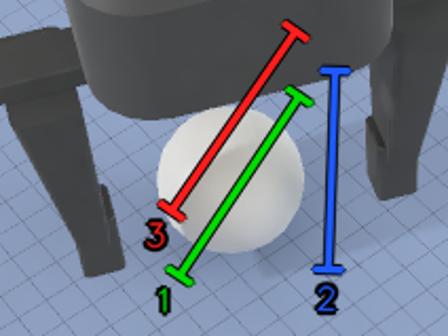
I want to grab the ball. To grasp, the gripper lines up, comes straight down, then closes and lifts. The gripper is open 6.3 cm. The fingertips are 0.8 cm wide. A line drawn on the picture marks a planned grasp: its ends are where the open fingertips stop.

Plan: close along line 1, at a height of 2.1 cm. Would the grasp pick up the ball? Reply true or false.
true
